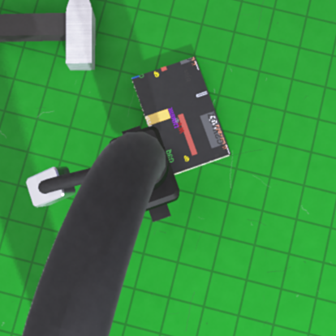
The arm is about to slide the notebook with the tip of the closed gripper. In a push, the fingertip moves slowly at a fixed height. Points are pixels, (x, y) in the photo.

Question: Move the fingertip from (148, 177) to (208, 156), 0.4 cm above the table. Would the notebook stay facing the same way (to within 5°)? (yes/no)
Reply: no
